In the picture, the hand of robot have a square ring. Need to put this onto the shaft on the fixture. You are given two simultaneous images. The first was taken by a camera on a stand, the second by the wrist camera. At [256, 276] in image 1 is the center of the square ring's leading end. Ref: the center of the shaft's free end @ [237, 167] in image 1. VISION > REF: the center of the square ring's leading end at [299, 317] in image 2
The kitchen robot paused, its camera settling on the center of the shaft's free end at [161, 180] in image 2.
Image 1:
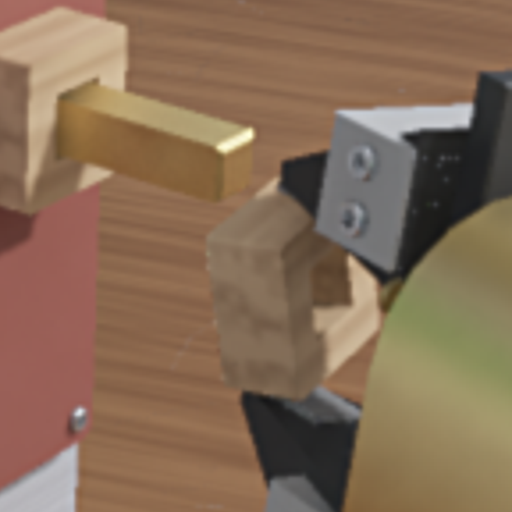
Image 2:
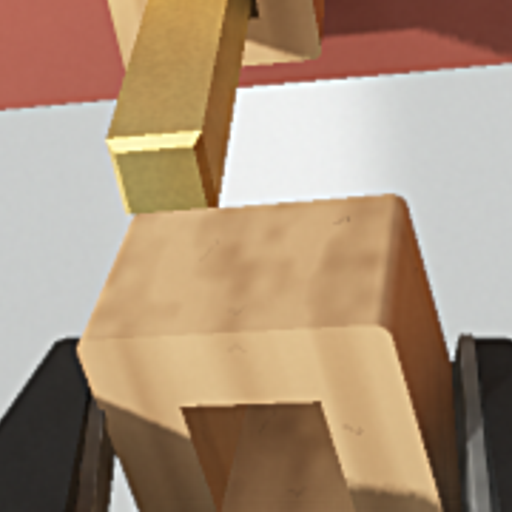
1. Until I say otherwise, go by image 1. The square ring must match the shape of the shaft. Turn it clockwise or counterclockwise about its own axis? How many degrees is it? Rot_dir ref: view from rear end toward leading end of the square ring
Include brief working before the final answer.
Across its leading end, its midline runs from [246, 200] to [265, 351]
Matched to the shaft, that would run from [251, 197] to [260, 355]
So it's rolled about 6° counterclockwise
=> Clockwise, 6°
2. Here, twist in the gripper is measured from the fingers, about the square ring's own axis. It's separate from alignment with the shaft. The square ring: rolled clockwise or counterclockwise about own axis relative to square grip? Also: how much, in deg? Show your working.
Across its leading end, its midline runs from [246, 200] to [265, 351]
Square in the fingers, that would run from [257, 194] to [254, 358]
So it's rolled about 15° counterclockwise
=> Counterclockwise, 15°
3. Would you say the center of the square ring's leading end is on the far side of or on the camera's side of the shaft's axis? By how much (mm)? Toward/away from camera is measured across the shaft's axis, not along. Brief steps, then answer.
Image 1: leading end at [256, 276], shaft at [237, 167]
Image 2: leading end at [299, 317], shaft at [161, 180]
Let g be the gap along the axis, d the offset away from image 1's camera, and s the offset downward in image 1
s ≈ 14.5 mm
In image 1 it looks 7.1 mm out along the axis: 0.86 g + 0.51 d - 0.01 s = 7.1
In image 2 it looks 8.2 mm out along the axis: 0.72 g - 0.69 d + 0.07 s = 8.2
Solving: g = 9.0 mm, d = -1.0 mm
=> Camera's side, 1.0 mm
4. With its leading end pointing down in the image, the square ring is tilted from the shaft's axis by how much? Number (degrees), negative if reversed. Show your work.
Leading end at [256, 276]
10 mm back along its center line: [314, 286]
If it were straight, that would be at [312, 295]
The difference has a component of 9.2 px up in the image
At about 6.9 px/mm, that's 9.2 / 6.9 = 1.3 mm
Its rear end leans asin(1.3 / 10) = 7° that way, so its leading end points down in the image
=> 7
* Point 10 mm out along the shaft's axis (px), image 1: [293, 184]
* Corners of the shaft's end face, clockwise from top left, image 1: [224, 151], [253, 137], [250, 183], [222, 198]
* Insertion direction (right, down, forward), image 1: [-0.81, -0.20, 0.55]
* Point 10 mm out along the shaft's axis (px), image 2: [140, 272]
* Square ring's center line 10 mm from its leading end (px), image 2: [275, 426]
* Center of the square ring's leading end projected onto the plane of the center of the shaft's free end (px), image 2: [304, 232]
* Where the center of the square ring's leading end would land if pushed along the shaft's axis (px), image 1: [205, 260]
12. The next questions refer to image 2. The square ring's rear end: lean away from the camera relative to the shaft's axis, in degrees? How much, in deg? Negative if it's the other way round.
-1
